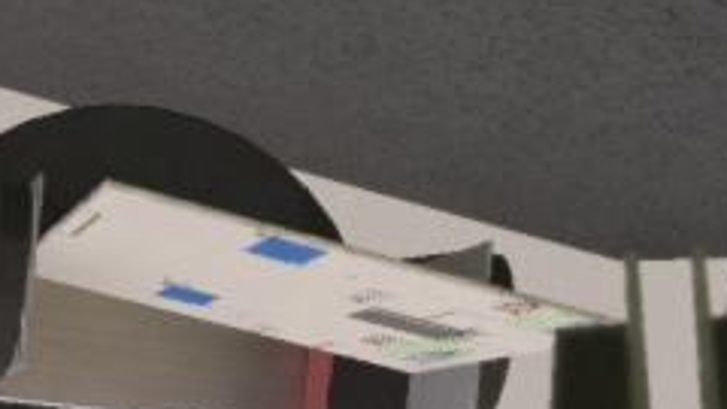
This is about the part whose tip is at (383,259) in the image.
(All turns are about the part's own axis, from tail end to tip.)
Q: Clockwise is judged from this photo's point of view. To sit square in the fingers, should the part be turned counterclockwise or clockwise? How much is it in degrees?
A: counterclockwise, 7°

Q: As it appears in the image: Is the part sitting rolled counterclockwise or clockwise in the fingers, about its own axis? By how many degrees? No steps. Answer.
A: clockwise, 7°
